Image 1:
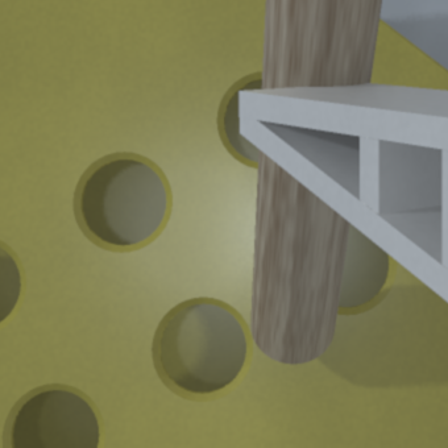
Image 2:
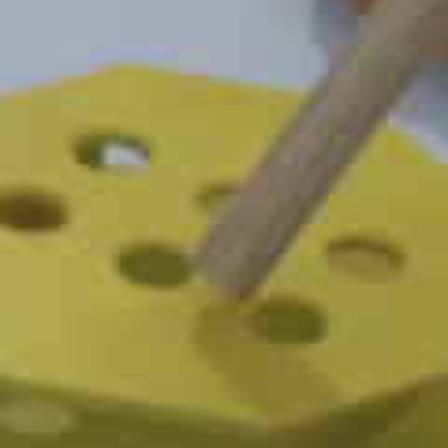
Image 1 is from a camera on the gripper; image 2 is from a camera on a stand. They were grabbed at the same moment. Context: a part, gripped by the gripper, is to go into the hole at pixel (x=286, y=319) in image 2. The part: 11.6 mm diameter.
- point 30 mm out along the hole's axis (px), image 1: [357, 269]
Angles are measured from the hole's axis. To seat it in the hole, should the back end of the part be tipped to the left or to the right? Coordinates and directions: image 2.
left
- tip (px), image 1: [292, 324]
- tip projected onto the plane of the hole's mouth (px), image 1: [292, 322]
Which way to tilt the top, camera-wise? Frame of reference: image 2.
Toward the camera.
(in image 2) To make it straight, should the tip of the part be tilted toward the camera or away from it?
The tip should be tilted 16° away from the camera.
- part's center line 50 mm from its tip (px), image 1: [313, 107]
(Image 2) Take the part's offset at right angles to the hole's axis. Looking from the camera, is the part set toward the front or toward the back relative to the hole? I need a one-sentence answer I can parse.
It is set toward the back.
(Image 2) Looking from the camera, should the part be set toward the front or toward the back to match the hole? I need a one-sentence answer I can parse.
It should be set toward the front.
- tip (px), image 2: [218, 278]
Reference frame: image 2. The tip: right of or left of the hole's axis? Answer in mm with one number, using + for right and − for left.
-11.0
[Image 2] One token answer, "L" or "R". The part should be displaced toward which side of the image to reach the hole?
R
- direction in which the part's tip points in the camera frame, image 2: [-0.53, 0.74, 0.42]
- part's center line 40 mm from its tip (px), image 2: [378, 63]
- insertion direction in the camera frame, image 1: [-0.02, 0.19, 0.98]
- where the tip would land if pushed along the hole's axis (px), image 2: [215, 302]
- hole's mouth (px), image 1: [347, 263]
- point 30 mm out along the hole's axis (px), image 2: [314, 148]
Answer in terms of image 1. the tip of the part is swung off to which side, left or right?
left
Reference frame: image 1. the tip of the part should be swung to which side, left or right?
right
